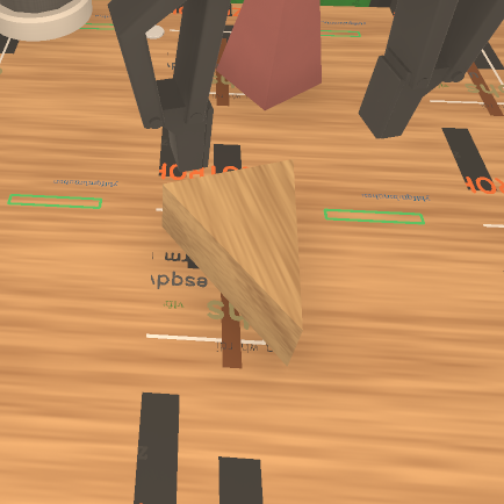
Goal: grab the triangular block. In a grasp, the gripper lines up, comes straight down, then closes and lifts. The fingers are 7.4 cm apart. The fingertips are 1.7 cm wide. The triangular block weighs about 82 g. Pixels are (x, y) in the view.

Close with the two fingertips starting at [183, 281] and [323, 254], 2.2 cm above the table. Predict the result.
It's held firmly, and lifts cleanly.
